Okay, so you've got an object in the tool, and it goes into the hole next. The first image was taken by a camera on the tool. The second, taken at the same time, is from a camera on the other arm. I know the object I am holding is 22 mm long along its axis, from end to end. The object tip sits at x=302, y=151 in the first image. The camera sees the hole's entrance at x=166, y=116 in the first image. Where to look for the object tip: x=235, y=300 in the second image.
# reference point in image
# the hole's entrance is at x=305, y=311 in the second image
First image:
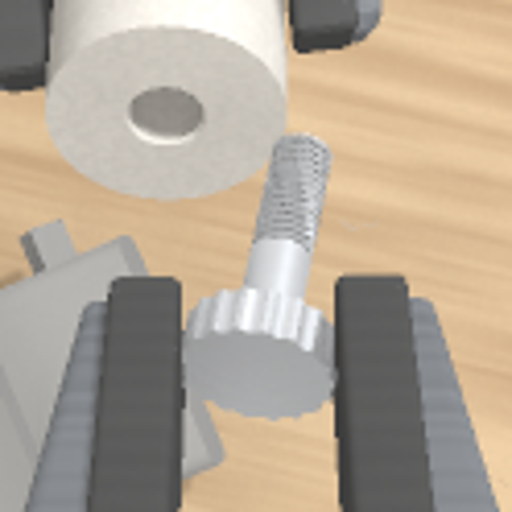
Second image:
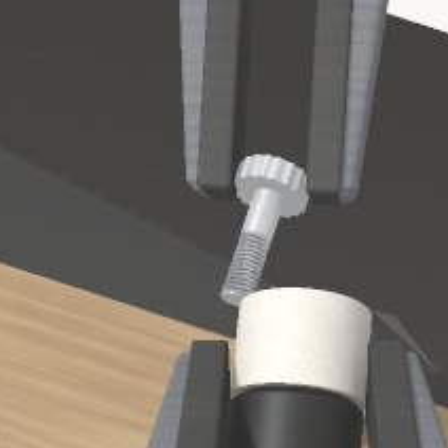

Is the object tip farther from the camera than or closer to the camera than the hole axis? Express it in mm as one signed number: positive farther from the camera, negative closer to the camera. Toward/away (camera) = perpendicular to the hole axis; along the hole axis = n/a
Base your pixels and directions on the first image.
2.0

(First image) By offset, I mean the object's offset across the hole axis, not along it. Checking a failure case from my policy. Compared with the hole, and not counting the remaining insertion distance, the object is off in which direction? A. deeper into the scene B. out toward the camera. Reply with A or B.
A

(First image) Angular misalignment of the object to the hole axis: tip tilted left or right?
right

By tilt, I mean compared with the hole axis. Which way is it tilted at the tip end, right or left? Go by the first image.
right

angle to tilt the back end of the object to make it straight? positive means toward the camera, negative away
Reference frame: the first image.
+4.5°

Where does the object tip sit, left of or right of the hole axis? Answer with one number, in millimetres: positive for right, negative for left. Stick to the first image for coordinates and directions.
11.0

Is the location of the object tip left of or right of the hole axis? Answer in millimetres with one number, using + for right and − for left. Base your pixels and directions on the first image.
11.0
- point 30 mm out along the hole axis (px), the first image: x=157, y=414
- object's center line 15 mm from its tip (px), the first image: x=271, y=300
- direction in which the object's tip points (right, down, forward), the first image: [0.19, -0.82, 0.54]
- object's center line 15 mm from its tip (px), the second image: x=263, y=214
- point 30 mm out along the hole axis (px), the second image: x=322, y=129
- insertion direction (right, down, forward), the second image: [-0.09, 0.97, -0.24]
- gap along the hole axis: 2.0 mm
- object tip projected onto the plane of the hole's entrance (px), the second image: x=234, y=312
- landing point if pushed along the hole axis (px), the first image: x=302, y=134

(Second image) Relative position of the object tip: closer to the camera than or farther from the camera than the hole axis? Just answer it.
farther

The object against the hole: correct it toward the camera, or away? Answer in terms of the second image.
toward the camera
